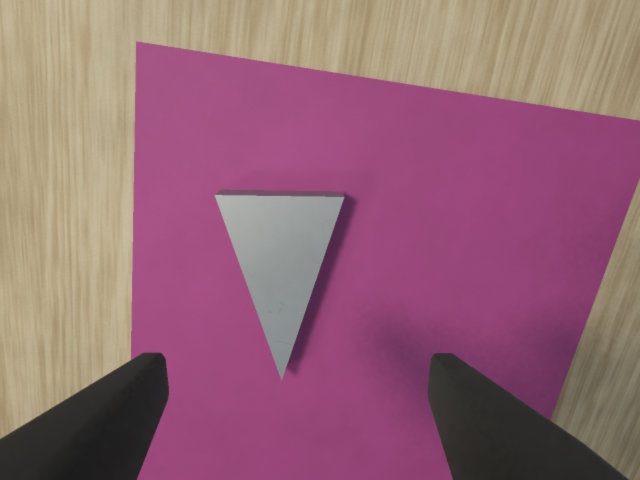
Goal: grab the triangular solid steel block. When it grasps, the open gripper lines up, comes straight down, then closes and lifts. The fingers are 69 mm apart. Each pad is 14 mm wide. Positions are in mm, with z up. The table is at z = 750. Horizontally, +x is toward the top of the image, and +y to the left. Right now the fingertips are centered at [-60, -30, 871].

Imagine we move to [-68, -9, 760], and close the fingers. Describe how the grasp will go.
It's held firmly, and lifts cleanly.

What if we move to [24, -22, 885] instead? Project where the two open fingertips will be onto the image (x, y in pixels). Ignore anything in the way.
[49, 9] and [443, 15]

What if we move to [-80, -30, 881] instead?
[163, 467] and [432, 466]
